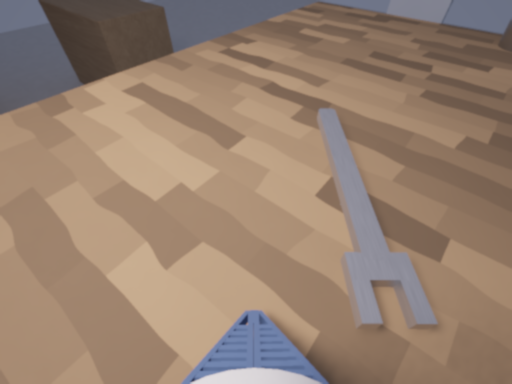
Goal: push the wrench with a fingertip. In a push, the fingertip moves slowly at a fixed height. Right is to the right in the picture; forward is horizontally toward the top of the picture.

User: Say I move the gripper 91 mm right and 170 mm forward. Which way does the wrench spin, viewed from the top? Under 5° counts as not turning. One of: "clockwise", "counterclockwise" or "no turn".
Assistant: clockwise
